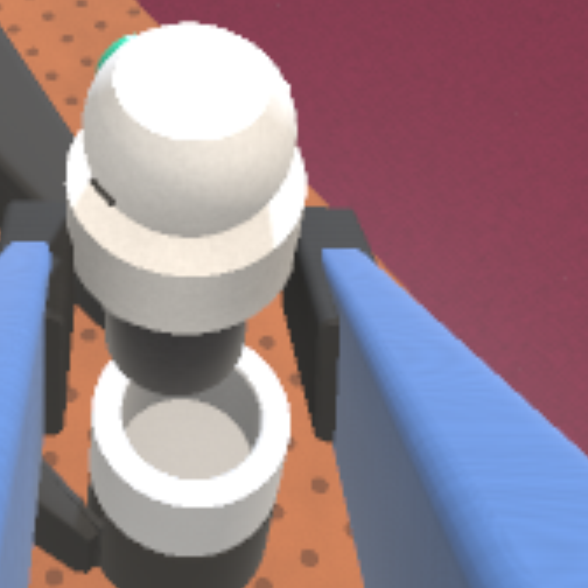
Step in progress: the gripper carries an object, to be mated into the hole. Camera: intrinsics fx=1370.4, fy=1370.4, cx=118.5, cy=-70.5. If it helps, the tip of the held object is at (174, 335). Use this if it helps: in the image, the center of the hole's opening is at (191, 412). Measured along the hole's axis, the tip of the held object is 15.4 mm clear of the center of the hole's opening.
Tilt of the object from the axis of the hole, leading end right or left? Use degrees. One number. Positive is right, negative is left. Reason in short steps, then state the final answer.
Leading end at (174, 335)
50 mm back along its center line: (191, 91)
If it were straight, that would be at (202, 77)
The difference has a component of 9.0 px left
At about 8.86 px/mm, that's 9.0 / 8.86 = 1.0 mm
Its rear end leans asin(1.0 / 50) = 1° that way, so its leading end points right
Final answer: 1
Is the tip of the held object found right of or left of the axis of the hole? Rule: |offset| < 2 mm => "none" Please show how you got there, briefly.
Leading end at (174, 335), hole at (191, 412)
Gap along the axis ≈ 15.4 mm
Pushed straight in, it lands at (167, 398)
Its miss has a component of 25.2 px left
Scale that way ≈ 7.0 px/mm
Offset = 25.2 / 7.0 = 3.6 mm
Final answer: left
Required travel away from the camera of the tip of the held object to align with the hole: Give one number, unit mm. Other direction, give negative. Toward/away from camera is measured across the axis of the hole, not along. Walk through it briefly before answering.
Leading end at (174, 335), hole at (191, 412)
Gap along the axis ≈ 15.4 mm
Pushed straight in, it lands at (167, 398)
Its miss has a component of 11.0 px farther from the camera
Scale that way ≈ 6.25 px/mm
Offset = 11.0 / 6.25 = 1.8 mm
Final answer: -1.8
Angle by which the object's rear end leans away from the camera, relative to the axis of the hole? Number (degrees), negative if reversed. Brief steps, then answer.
Leading end at (174, 335)
50 mm back along its center line: (191, 91)
If it were straight, that would be at (202, 77)
The difference has a component of 15.4 px closer to the camera
At about 6.32 px/mm, that's 15.4 / 6.32 = 2.4 mm
Its rear end leans asin(2.4 / 50) = 3° that way, so its leading end points farther from the camera
Final answer: -3
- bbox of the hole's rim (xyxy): [121, 351, 261, 478]
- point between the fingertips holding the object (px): (179, 254)
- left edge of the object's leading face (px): (108, 326)
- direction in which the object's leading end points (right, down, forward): [-0.01, 0.75, 0.67]
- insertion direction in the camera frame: [-0.04, 0.77, 0.63]
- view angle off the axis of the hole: 32°
